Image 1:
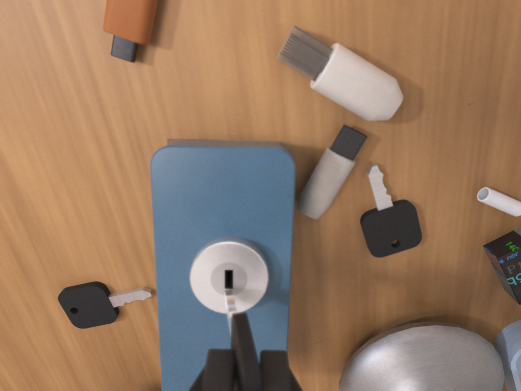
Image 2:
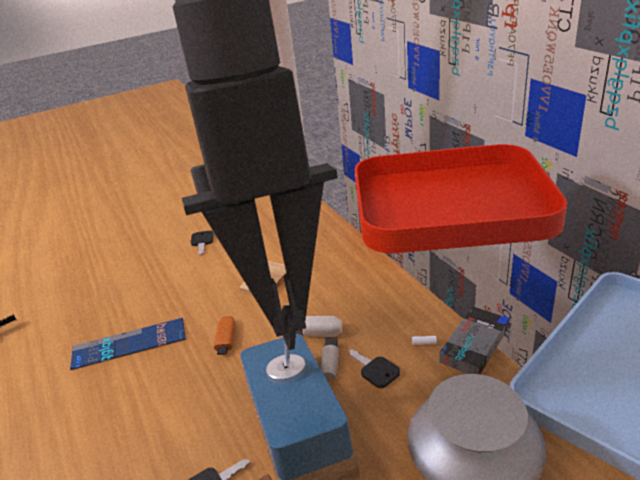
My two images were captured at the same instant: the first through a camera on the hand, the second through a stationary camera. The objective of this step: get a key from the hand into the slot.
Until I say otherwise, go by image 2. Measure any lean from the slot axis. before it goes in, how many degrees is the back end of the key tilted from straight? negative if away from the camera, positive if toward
+8°
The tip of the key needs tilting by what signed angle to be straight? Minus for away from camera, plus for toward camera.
+8°
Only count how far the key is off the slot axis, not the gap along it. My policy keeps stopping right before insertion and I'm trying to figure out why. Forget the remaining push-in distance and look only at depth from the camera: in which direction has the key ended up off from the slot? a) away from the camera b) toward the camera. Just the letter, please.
b
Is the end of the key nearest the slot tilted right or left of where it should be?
left
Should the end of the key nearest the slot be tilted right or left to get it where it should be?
right
